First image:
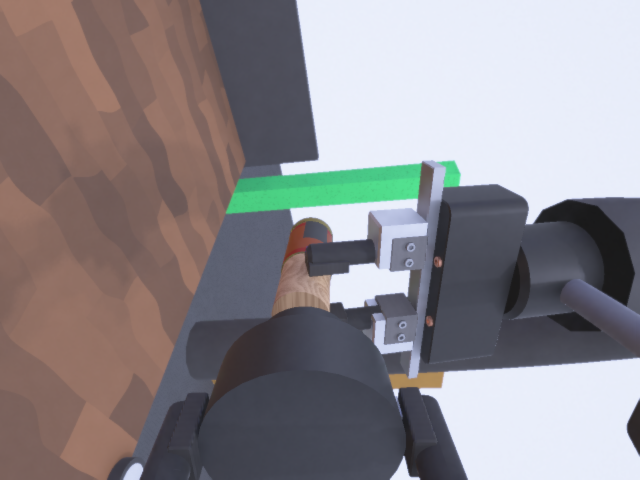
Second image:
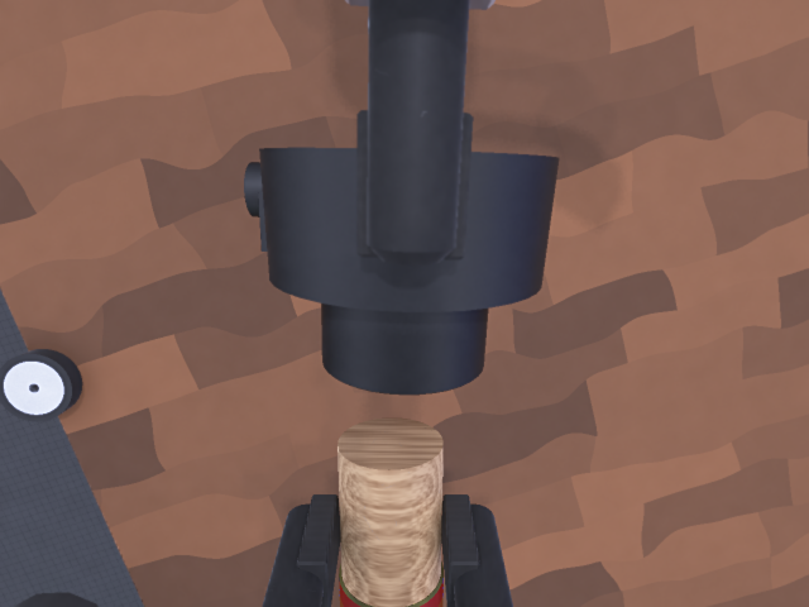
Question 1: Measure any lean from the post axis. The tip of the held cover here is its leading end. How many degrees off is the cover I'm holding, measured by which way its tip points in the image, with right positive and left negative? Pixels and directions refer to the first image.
-3°
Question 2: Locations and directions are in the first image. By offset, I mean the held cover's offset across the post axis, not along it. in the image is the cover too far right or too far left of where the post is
too far right
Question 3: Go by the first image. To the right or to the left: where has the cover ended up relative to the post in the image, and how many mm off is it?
To the right, 3.2 mm
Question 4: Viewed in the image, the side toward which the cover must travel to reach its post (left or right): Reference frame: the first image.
Left
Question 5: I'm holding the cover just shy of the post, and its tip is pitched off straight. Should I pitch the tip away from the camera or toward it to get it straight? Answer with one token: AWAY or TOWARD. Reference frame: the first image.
TOWARD
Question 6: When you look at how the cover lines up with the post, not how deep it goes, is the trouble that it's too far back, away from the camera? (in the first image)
No
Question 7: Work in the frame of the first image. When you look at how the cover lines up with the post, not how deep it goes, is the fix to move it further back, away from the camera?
Yes
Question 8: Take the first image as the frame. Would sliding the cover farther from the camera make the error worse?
No
